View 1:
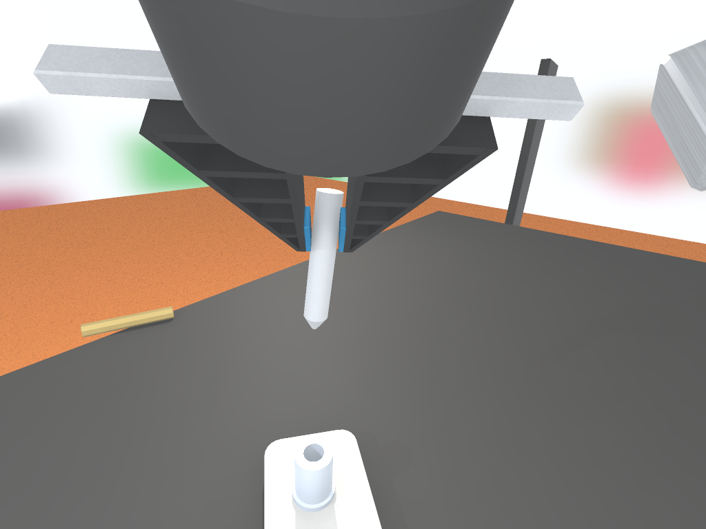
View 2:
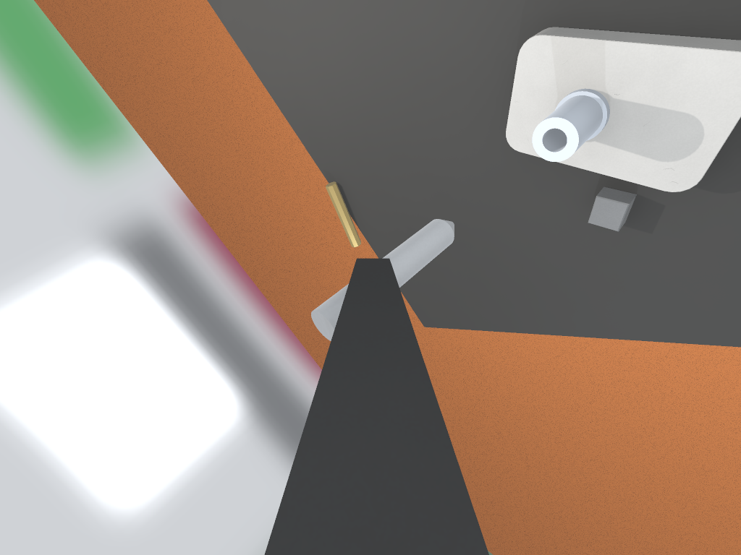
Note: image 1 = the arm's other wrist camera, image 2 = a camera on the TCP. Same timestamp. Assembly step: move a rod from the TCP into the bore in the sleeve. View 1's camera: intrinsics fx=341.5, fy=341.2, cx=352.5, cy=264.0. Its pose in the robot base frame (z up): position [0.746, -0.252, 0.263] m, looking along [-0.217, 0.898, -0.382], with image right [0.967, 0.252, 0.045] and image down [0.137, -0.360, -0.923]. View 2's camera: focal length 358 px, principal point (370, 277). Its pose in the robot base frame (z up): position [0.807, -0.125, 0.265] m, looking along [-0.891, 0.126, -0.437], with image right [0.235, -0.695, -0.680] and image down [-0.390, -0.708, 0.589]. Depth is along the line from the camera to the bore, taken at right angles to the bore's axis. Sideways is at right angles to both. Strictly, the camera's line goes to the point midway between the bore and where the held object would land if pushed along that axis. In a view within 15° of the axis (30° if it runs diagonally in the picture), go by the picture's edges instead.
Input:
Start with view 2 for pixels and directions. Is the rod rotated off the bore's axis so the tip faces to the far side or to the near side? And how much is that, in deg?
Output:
5° to the far side
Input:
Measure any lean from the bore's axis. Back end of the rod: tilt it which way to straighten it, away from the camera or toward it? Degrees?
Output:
Away from the camera, 5°
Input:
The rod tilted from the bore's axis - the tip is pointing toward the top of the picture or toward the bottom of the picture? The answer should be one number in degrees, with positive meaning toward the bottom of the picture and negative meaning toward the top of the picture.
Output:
2
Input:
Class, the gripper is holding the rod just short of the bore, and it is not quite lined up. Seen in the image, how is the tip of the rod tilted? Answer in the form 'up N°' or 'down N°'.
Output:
down 2°
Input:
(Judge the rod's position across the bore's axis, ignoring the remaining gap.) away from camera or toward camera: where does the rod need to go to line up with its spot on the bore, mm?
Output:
toward camera, 1.4 mm
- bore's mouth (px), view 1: (313, 452)
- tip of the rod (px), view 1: (314, 327)
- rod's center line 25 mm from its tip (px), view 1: (319, 283)
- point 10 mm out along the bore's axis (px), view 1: (313, 440)
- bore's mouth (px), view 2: (554, 140)
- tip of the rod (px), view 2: (451, 224)
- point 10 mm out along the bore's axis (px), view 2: (545, 149)
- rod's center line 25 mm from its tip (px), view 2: (413, 255)
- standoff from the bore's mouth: 83.8 mm
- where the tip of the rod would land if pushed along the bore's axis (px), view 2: (547, 137)
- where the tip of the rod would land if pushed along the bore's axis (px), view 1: (314, 447)
